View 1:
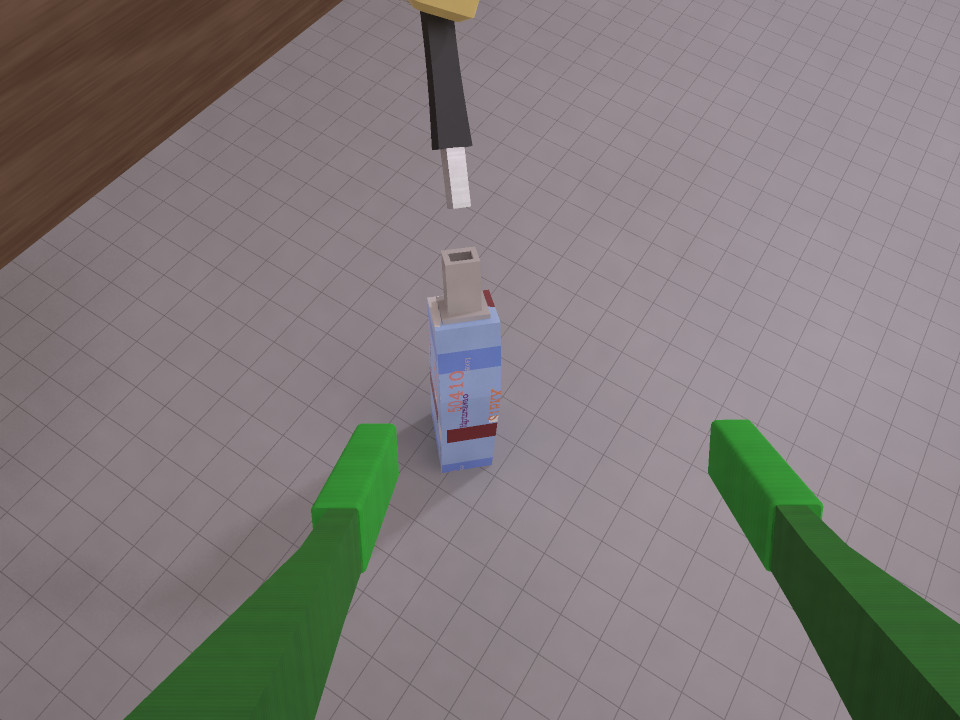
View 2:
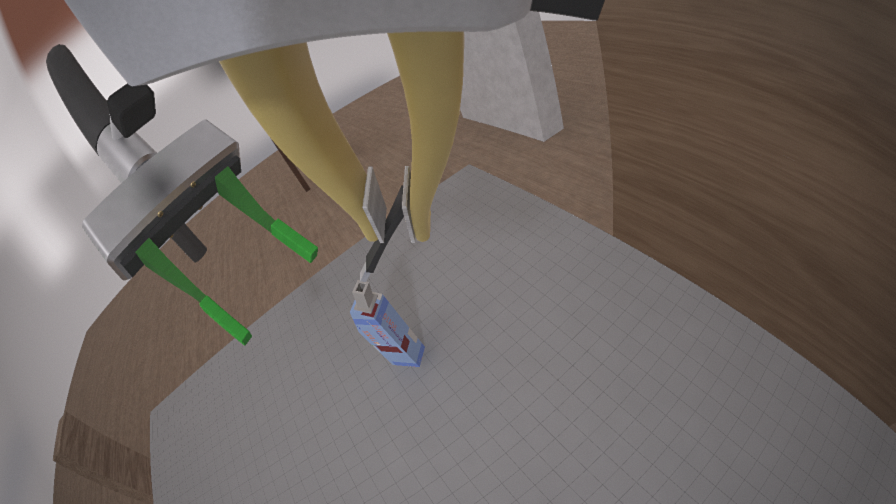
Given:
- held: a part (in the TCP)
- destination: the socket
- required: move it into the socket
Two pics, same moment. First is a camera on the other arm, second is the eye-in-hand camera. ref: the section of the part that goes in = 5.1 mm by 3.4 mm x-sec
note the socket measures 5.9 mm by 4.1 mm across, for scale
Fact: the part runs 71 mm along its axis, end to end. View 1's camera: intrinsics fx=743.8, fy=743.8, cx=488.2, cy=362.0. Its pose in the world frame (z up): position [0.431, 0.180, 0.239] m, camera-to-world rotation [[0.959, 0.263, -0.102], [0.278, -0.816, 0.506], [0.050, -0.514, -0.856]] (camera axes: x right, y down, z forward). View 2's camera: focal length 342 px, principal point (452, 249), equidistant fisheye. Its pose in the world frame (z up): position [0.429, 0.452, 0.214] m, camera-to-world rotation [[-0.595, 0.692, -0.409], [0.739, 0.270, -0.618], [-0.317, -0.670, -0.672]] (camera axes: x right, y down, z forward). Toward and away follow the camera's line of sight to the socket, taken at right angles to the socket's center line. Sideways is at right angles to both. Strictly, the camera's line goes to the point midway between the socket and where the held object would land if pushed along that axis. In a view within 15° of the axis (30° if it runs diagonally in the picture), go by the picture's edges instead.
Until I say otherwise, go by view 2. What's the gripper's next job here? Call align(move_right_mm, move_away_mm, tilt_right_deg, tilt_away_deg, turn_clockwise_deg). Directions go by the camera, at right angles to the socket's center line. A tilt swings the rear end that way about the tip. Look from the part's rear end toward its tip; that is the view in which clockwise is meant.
align(-2.9, 3.2, -21, 16, 21)

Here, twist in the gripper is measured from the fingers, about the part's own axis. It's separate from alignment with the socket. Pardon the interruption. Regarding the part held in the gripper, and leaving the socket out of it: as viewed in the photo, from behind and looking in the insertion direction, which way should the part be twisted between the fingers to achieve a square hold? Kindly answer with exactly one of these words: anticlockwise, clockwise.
clockwise

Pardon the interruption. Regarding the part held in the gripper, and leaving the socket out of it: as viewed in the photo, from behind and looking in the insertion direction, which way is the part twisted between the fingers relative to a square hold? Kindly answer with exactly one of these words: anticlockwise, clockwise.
anticlockwise

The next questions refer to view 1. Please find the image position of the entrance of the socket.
(460, 255)

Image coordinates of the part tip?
(459, 207)

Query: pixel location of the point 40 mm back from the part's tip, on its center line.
(440, 40)

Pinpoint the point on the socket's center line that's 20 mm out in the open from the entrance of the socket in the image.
(456, 185)

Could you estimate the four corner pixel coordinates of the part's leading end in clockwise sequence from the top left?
(447, 209), (464, 206), (471, 206), (453, 208)

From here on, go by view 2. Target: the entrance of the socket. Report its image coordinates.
(360, 287)

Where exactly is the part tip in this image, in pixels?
(362, 277)

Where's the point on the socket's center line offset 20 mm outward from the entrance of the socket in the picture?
(353, 265)

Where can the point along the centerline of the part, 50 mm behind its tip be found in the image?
(390, 225)

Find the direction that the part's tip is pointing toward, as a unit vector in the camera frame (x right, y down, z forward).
[-0.45, 0.53, 0.73]

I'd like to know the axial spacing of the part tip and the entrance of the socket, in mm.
11.6 mm

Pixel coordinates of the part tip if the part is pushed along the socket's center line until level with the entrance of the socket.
(366, 289)

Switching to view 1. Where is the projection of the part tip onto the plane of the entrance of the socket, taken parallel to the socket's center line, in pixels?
(461, 247)

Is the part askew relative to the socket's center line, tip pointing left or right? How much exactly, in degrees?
Right, 4°
